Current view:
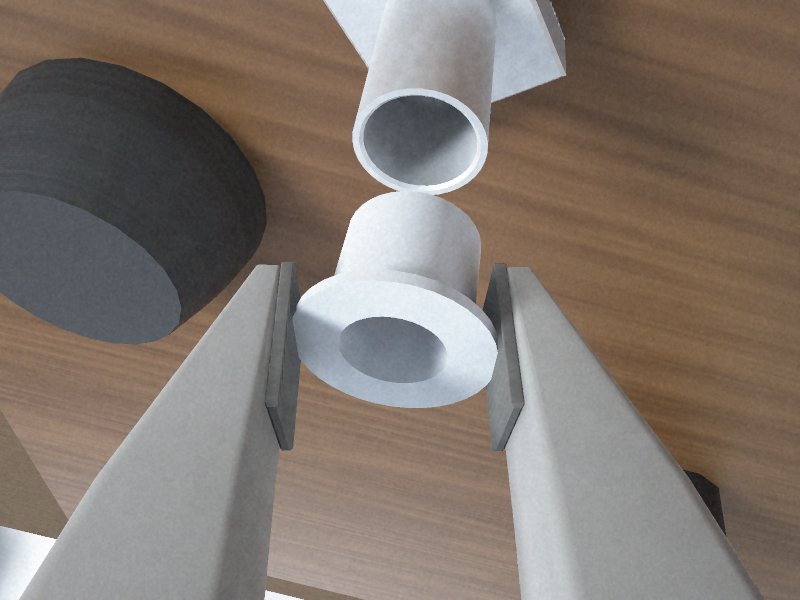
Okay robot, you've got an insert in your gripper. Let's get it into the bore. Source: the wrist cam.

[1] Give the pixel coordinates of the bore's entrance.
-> x=419, y=146

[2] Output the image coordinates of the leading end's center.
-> x=413, y=243

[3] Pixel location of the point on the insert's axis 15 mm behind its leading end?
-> x=400, y=311

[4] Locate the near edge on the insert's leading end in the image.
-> x=422, y=192

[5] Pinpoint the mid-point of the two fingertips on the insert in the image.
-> x=393, y=291

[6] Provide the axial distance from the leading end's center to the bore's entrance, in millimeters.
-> 29 mm

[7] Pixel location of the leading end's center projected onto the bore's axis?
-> x=401, y=257

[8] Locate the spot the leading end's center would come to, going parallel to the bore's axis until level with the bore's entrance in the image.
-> x=430, y=130

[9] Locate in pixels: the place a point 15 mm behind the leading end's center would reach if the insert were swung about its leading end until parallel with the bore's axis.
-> x=402, y=316

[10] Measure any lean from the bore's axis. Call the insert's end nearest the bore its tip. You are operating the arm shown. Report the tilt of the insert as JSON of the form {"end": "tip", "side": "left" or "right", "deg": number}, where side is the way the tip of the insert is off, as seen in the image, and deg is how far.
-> {"end": "tip", "side": "right", "deg": 2}

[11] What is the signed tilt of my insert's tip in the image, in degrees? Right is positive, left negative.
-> 2°

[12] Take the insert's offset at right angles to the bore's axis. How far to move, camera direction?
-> 4 mm away from the camera.

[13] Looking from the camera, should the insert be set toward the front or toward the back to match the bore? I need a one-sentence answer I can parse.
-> It should be set toward the back.

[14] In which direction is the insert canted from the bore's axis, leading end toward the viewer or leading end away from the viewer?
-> Away
